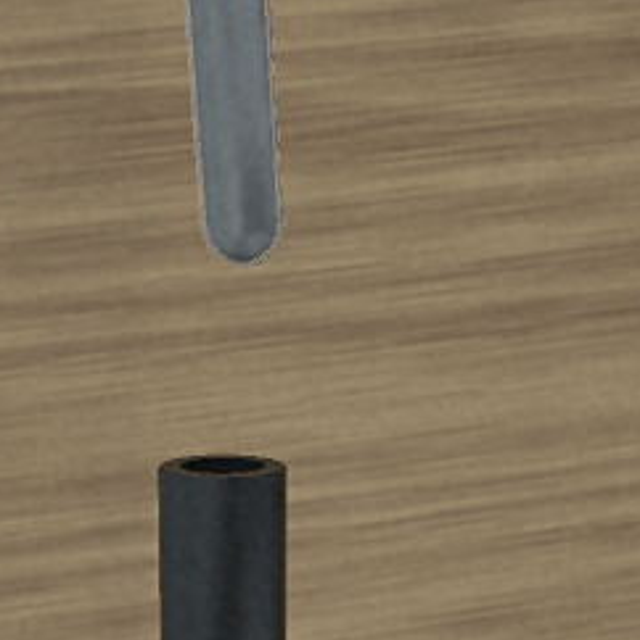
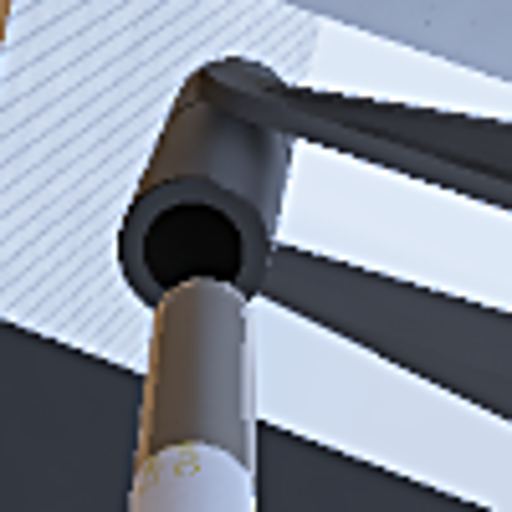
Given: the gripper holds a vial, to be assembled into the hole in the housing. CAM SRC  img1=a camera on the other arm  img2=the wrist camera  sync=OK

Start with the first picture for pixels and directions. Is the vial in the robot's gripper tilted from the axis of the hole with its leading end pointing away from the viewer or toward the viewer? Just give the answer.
away
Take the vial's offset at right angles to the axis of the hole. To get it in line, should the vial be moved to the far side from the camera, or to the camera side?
To the far side from the camera, 3.1 mm.
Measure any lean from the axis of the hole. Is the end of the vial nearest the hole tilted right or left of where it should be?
right
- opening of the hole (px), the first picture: (222, 465)
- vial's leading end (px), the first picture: (245, 266)
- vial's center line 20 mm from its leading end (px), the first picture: (234, 118)
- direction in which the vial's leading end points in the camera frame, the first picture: [0.06, 0.96, 0.28]
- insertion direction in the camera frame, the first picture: [-0.01, 0.98, 0.19]
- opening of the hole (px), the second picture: (193, 251)
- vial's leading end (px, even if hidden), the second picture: (204, 310)
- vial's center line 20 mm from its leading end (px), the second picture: (200, 389)
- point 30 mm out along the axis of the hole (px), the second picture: (167, 330)
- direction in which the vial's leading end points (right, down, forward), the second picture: [-0.01, -0.39, 0.92]
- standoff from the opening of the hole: 28.7 mm
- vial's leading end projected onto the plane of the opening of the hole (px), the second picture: (226, 235)
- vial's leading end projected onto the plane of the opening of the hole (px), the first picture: (245, 469)
